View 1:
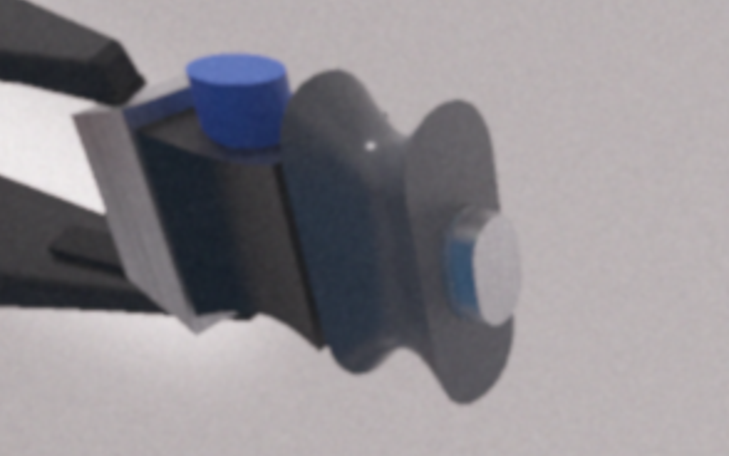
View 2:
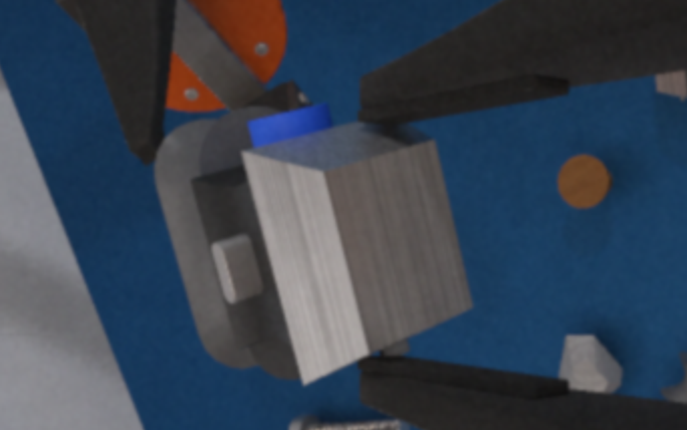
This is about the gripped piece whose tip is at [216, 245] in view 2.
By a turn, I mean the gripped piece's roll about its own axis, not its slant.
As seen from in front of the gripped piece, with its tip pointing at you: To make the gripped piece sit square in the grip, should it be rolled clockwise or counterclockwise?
counterclockwise
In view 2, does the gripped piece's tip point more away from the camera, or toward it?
away
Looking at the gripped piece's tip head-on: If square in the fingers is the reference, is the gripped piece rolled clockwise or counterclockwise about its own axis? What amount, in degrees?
clockwise, 16.8°
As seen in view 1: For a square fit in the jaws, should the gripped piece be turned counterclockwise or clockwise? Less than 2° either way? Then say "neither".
counterclockwise
